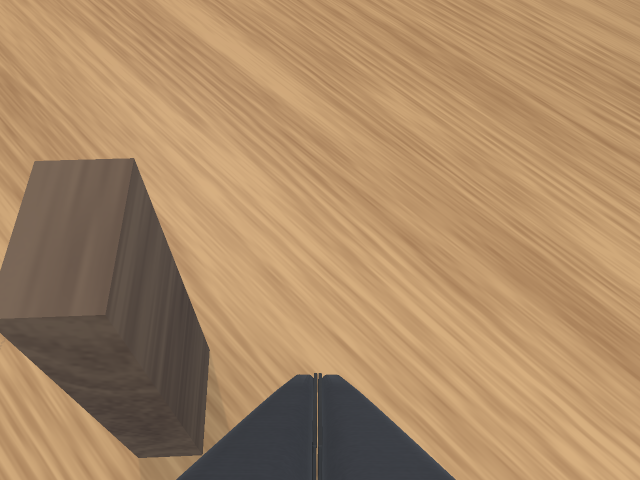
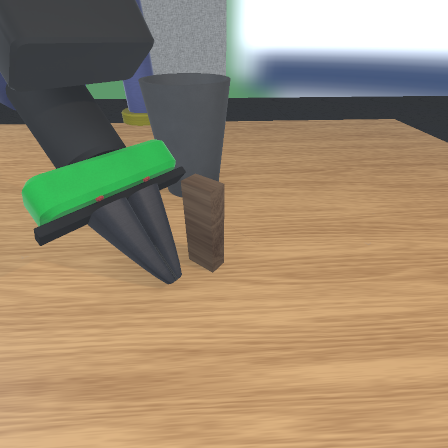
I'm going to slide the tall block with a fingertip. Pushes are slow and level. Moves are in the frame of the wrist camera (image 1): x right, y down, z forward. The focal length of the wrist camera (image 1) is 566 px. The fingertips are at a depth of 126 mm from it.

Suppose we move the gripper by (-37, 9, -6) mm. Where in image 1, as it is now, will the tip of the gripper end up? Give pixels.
(141, 435)

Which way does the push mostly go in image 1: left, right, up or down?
left

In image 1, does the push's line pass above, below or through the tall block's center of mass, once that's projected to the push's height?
Below it

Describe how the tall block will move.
It slides, and turns clockwise by about 60° (seen from above).

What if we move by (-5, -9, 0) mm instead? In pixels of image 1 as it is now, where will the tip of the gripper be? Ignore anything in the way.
(297, 344)

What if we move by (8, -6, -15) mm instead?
(360, 375)
